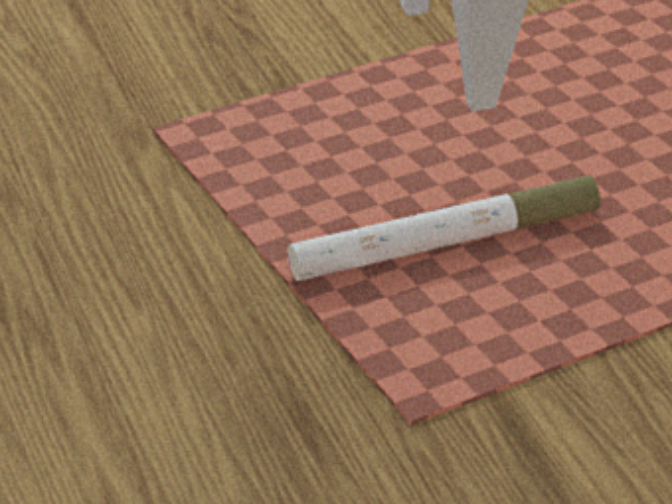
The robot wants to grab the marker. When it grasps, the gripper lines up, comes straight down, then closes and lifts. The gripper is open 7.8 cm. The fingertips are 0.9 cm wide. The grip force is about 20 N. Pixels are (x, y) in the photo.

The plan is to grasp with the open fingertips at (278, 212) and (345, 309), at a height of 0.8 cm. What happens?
It's held firmly, and lifts cleanly.
